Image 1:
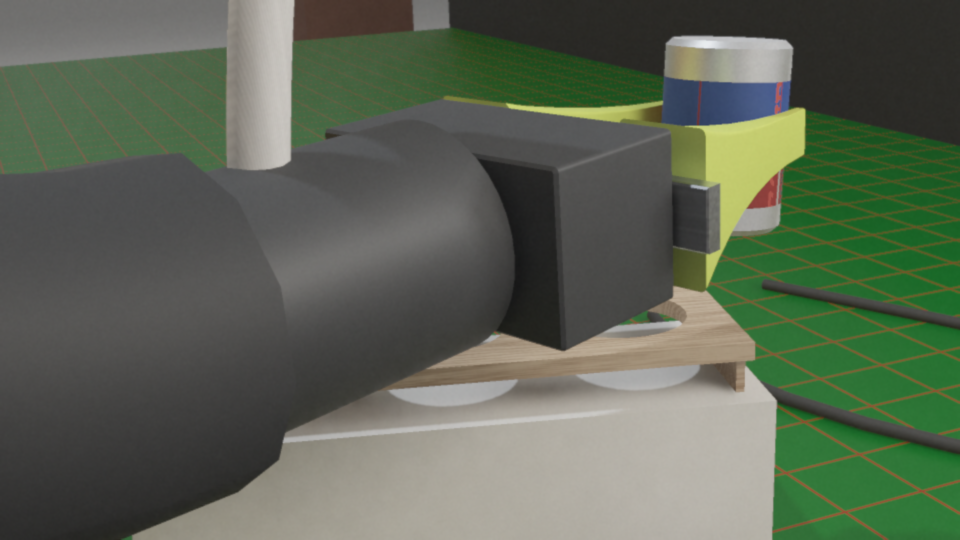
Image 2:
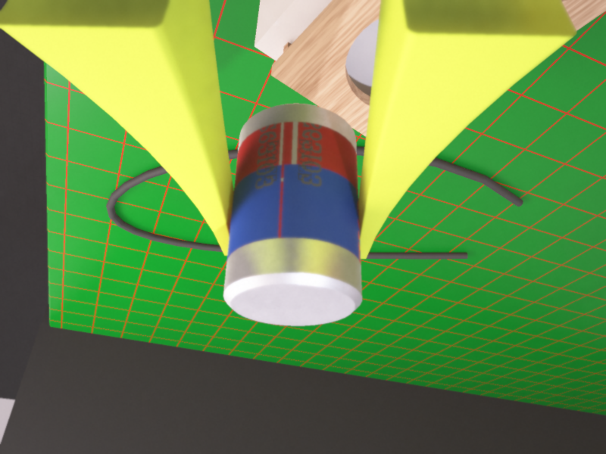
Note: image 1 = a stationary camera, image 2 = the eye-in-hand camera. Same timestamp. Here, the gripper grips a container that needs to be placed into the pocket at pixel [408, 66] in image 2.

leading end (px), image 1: (716, 225)
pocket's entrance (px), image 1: (618, 314)
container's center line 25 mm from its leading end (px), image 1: (721, 148)
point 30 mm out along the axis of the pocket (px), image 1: (618, 233)
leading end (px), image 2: (298, 139)
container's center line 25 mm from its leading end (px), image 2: (296, 202)
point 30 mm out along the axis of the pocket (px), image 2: (415, 122)
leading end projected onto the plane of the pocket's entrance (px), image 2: (301, 63)
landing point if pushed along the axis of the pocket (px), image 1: (714, 339)
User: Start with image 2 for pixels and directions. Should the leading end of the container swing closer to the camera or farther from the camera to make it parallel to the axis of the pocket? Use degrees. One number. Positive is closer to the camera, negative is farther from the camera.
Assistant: -5
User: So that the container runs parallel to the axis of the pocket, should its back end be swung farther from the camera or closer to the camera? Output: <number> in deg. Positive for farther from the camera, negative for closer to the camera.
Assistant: -5
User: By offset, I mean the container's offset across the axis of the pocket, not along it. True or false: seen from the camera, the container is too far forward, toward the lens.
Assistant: True
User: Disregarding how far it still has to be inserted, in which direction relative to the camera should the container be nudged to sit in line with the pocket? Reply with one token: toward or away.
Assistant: away
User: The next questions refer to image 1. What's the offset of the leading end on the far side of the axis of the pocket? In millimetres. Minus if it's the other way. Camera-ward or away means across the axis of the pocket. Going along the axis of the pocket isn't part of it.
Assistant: -24.2
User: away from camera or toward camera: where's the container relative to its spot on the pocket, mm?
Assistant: toward camera, 24.2 mm
